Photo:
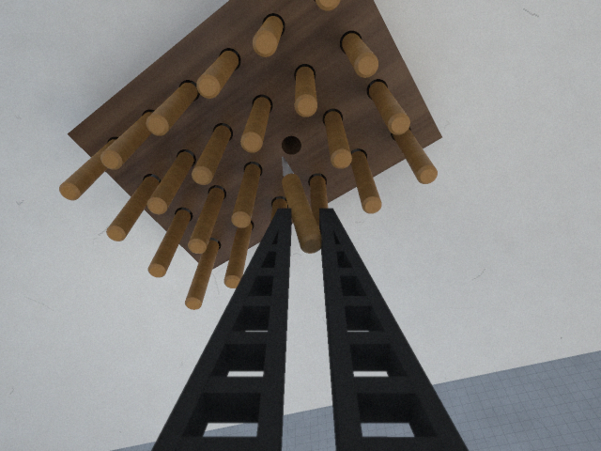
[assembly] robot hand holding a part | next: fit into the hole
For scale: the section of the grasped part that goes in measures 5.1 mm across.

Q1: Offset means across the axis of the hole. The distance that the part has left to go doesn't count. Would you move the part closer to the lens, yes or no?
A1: Yes
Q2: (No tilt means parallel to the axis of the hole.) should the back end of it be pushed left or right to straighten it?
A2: left
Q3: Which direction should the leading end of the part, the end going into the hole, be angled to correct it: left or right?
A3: right
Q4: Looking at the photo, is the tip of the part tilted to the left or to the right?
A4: To the left.
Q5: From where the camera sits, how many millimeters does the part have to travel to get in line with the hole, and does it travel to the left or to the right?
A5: 3 mm, to the right
